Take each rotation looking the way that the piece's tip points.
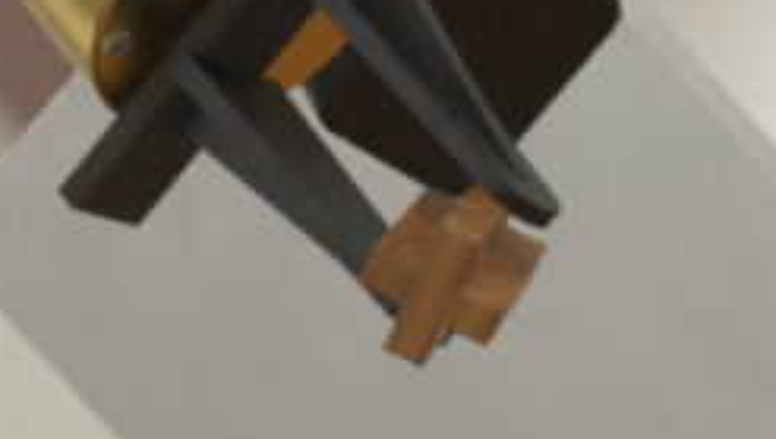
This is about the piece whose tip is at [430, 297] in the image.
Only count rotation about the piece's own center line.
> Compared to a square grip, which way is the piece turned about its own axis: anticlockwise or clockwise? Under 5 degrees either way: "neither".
Clockwise
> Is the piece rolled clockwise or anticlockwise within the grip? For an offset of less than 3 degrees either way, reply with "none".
Clockwise
